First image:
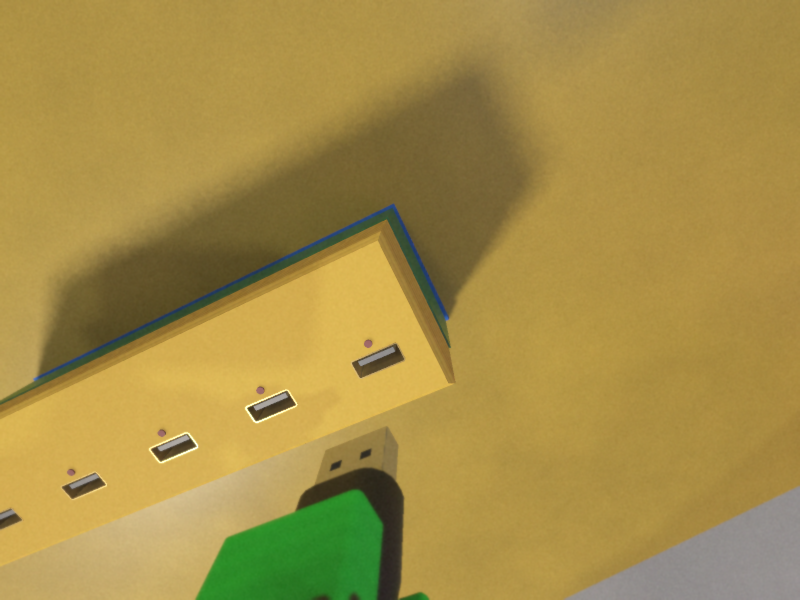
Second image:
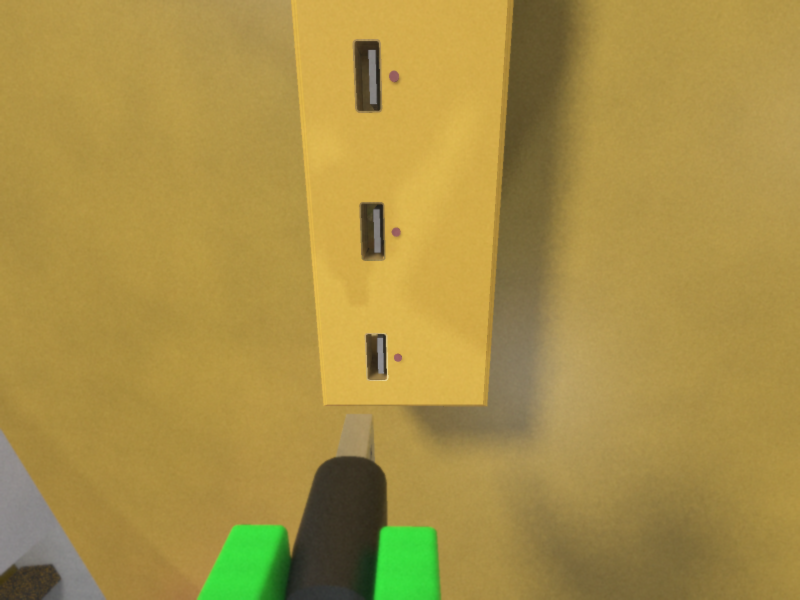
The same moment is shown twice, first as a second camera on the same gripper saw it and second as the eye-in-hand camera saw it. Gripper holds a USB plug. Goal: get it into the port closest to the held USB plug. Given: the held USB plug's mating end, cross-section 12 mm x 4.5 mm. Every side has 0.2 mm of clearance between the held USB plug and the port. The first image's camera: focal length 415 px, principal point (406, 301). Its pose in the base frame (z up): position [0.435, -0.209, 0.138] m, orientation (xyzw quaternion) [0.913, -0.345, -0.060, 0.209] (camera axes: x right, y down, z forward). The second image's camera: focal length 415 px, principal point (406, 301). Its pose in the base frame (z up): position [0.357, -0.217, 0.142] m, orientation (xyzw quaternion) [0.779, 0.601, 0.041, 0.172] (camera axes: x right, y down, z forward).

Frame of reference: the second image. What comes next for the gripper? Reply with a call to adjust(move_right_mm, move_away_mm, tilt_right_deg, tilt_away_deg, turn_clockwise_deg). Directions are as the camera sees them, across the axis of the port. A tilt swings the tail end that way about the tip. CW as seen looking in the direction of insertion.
adjust(0.0, 0.0, 0, 0, 0)
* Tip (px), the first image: (361, 447)
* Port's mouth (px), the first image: (377, 361)
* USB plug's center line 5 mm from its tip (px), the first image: (357, 467)
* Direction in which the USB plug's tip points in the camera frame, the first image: [0.02, -0.31, 0.95]
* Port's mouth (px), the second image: (376, 357)
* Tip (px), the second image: (361, 443)
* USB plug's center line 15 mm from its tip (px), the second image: (349, 514)
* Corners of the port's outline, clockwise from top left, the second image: (365, 334), (385, 334), (387, 379), (367, 379)
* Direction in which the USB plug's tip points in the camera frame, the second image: [0.01, -0.32, 0.95]
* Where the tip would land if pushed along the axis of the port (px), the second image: (376, 357)
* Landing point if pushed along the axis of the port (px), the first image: (378, 361)
